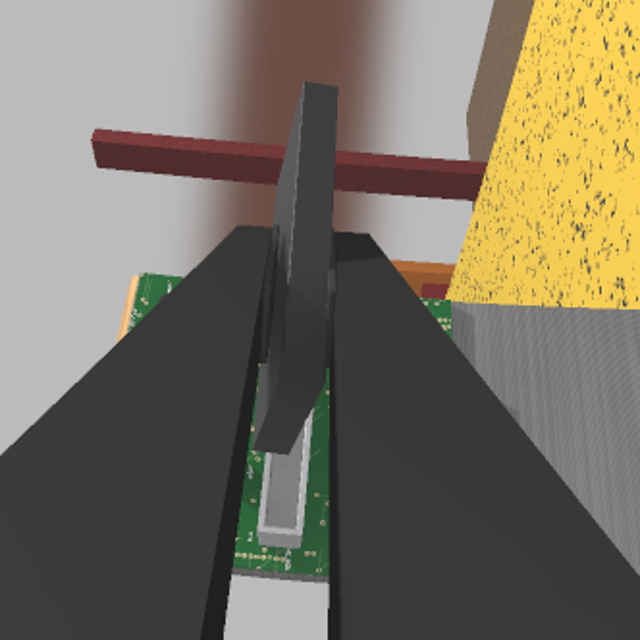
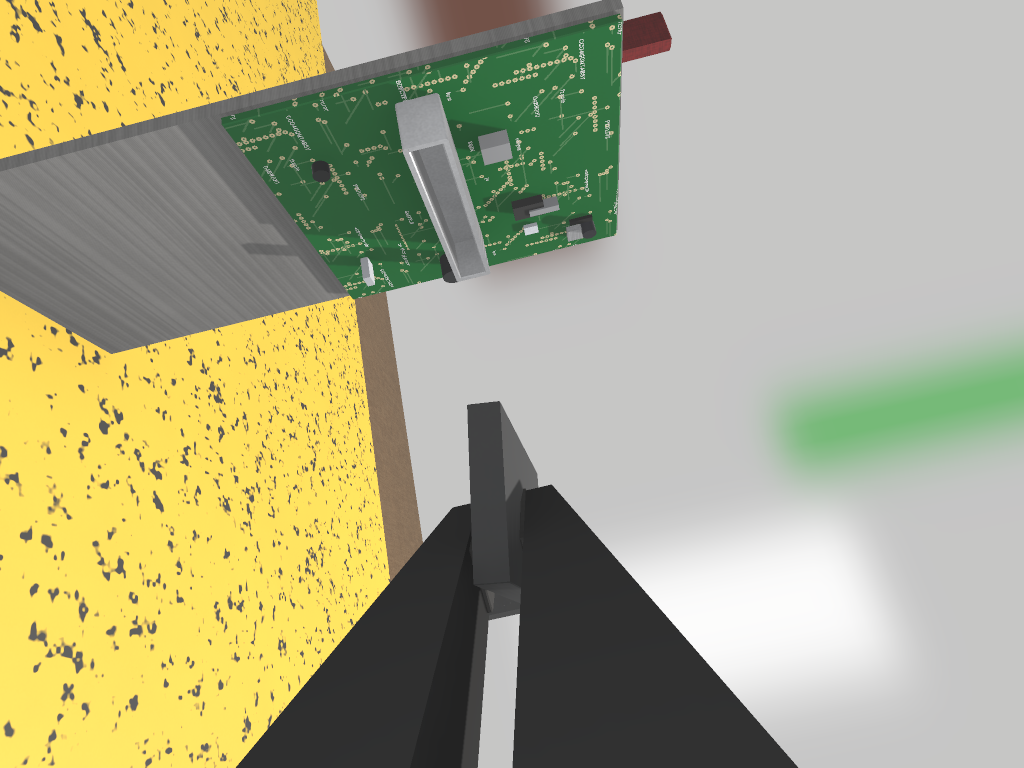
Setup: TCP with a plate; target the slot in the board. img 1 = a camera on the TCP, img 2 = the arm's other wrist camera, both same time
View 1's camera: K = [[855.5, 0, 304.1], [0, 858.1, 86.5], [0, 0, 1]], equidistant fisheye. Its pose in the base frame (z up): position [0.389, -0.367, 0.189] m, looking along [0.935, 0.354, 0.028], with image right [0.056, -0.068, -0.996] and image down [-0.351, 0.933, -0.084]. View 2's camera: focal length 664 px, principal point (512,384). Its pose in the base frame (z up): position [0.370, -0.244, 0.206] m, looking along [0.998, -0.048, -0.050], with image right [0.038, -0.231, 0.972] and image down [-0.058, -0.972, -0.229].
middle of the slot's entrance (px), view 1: (290,420)
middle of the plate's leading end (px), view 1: (281,311)
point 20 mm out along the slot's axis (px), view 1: (292,390)
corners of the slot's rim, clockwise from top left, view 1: (286,321), (313,324), (296,528), (264,525)
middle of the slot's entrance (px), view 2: (453,221)
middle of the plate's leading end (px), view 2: (508,444)
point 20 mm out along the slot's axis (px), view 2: (464,280)
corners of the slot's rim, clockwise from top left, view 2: (410,152), (442,144), (484,272), (461,278)
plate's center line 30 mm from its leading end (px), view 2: (515,572)
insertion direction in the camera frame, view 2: [-0.19, -0.91, 0.37]
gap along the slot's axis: 71.1 mm
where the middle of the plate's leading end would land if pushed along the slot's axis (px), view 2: (459,207)
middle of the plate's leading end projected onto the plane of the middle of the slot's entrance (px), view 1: (277,438)

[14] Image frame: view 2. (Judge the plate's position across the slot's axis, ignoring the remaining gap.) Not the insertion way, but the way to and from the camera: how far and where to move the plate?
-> 6.1 mm farther from the camera

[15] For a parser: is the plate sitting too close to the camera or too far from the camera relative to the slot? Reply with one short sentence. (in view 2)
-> It is too close to the camera.

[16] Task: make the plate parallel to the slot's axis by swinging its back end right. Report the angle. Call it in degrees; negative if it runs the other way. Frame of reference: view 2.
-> 8

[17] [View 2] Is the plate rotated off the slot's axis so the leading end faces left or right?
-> right

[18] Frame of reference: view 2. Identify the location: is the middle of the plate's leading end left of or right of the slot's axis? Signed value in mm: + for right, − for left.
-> 2.6

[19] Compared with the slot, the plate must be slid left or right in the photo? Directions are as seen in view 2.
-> Left

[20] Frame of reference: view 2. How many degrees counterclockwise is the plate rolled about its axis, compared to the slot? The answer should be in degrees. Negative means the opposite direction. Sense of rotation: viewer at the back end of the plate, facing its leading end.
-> 1

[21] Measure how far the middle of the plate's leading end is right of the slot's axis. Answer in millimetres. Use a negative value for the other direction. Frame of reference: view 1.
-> -3.4
